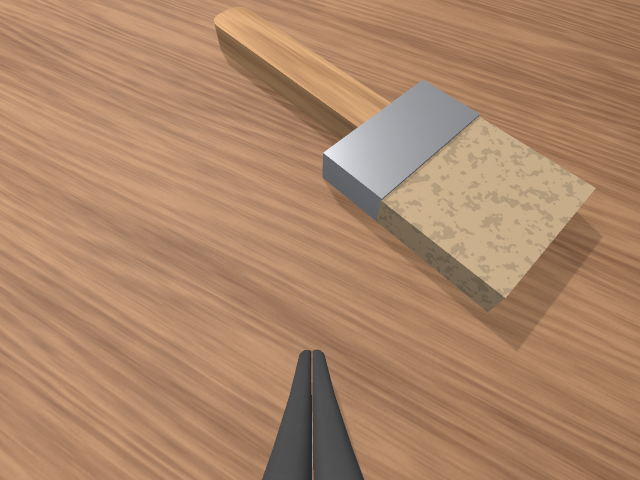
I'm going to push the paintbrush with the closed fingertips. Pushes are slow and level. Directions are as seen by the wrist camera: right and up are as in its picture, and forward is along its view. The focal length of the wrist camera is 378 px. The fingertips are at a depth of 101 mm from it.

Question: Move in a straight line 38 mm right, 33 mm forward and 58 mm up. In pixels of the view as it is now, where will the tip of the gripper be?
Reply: (421, 164)

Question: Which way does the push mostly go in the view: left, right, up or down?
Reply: up

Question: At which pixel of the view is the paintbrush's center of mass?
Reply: (389, 138)

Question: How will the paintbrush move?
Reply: It slides, and turns counterclockwise by about 15° (seen from above).
